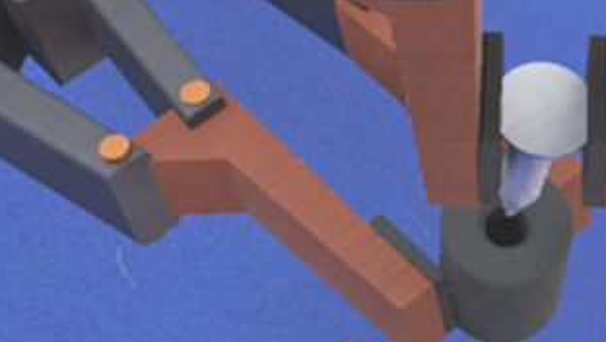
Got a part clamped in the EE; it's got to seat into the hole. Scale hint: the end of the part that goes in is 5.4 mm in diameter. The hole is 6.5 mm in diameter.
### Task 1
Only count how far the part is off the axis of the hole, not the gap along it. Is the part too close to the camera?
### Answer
Yes.

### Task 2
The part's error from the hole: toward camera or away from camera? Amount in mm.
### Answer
Toward camera, 4 mm.

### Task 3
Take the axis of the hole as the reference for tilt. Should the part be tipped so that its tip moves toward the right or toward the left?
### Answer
Its tip should move toward the right.

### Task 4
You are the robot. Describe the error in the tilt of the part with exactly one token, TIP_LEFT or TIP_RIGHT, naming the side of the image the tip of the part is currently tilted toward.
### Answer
TIP_LEFT

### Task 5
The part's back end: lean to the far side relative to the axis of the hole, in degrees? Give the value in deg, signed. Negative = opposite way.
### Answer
1

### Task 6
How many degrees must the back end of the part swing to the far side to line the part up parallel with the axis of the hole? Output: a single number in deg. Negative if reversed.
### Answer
-1

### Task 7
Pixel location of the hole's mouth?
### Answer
(507, 223)

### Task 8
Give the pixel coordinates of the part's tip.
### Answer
(509, 213)

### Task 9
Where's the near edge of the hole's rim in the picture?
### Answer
(504, 245)

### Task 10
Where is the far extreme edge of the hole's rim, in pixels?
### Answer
(509, 202)

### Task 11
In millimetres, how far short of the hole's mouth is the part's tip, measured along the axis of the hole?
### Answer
12 mm

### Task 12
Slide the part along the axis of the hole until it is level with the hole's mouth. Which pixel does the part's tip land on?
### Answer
(505, 249)

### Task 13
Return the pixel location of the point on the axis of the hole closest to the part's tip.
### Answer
(511, 186)
